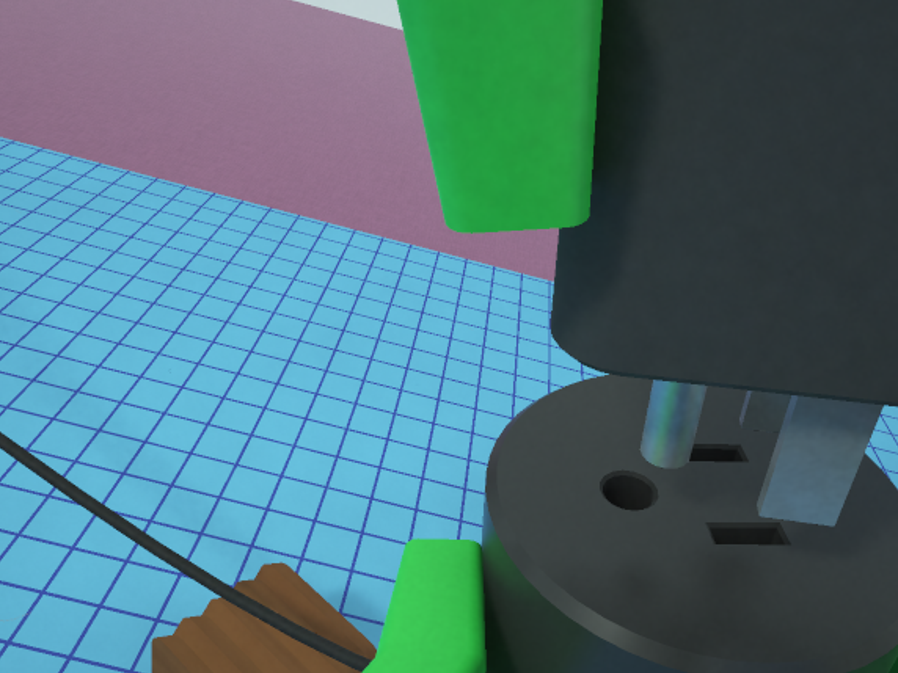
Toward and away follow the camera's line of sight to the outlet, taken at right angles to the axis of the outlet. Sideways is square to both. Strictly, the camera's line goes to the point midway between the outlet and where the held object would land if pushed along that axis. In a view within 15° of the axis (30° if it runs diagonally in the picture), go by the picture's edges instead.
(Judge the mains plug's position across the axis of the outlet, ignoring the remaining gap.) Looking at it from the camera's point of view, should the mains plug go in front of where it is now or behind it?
behind
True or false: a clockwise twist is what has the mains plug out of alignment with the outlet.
True
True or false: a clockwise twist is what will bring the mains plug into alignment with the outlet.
False
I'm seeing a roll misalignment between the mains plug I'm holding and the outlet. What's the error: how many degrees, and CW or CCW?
11° CW
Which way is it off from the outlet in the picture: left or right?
Right
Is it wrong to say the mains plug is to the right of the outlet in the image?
No
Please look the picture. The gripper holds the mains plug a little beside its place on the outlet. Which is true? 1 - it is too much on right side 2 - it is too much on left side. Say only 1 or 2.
1
